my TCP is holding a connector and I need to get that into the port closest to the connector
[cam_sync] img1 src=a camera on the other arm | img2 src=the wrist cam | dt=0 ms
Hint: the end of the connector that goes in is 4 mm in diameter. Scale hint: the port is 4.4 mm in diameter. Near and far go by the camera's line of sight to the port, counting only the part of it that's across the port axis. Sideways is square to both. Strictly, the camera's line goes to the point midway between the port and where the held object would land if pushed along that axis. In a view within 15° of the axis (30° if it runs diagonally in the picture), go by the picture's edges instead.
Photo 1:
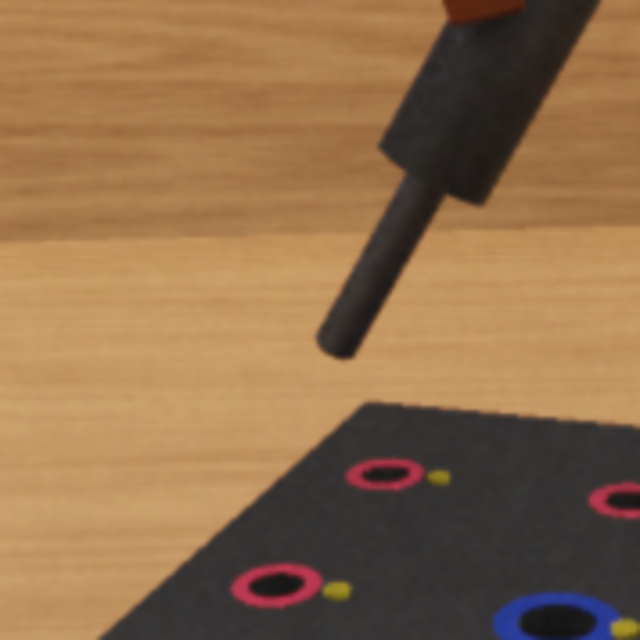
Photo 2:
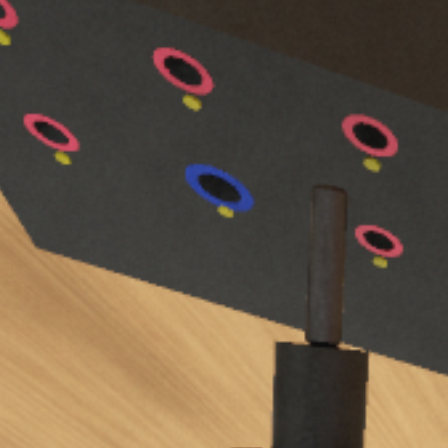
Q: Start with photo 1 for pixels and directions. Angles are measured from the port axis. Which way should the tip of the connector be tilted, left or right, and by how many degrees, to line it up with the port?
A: Right, 31 degrees
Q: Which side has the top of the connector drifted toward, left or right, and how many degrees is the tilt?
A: Right, 31°
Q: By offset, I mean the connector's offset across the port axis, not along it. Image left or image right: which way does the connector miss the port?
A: Image left
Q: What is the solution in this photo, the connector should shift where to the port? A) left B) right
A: B
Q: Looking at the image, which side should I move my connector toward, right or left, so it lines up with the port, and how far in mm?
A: Right, 4.1 mm
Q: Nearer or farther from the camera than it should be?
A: farther
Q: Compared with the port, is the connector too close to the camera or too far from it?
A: Too far
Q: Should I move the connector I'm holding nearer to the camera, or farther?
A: I should move it nearer.
